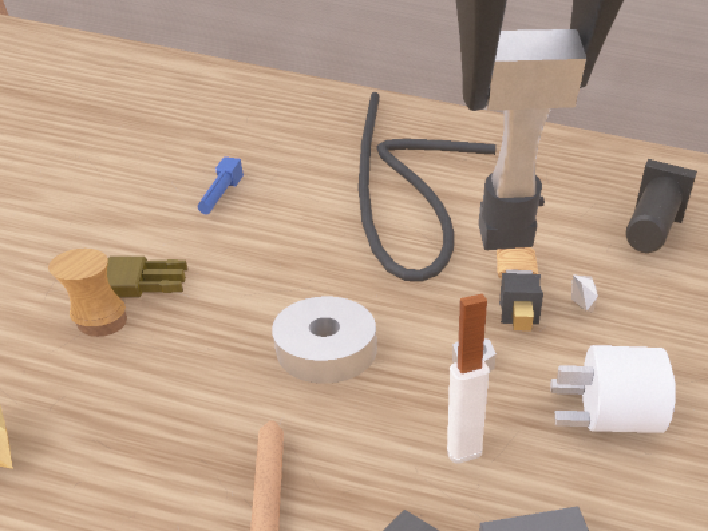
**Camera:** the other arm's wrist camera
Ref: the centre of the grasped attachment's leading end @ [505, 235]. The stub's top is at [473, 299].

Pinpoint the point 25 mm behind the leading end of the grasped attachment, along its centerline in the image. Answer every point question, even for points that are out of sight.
[514, 179]
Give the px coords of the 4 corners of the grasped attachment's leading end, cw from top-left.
[477, 222], [526, 219], [533, 247], [484, 251]
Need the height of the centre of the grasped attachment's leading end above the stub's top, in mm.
24
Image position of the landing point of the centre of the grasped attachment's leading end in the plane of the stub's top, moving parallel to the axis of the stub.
[500, 292]
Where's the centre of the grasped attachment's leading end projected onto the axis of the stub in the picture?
[477, 241]
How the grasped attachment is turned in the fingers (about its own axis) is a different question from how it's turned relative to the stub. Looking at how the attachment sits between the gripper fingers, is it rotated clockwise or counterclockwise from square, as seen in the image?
Clockwise
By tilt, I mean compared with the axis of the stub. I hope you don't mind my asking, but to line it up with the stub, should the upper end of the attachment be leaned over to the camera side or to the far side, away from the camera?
Far side
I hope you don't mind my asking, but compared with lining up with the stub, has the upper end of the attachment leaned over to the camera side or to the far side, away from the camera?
Camera side
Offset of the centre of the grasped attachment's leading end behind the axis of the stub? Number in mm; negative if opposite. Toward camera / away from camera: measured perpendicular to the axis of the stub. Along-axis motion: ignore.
6
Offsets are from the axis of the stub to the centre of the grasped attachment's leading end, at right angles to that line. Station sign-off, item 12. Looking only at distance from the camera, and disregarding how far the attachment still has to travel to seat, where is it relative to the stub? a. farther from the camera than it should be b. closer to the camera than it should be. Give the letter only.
a
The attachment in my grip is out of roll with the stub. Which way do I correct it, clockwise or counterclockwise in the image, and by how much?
Counterclockwise, by 13°.
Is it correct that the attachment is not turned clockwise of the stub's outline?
No
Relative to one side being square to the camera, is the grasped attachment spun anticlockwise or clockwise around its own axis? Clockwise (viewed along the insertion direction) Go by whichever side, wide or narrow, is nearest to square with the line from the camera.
anticlockwise
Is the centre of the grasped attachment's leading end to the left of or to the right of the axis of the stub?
right
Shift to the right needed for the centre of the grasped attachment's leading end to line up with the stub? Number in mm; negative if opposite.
-10
